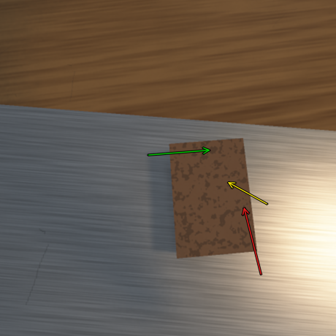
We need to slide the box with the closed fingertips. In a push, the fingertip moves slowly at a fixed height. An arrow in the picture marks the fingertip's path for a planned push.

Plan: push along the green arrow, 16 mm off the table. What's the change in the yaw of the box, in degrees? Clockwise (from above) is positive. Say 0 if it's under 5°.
36
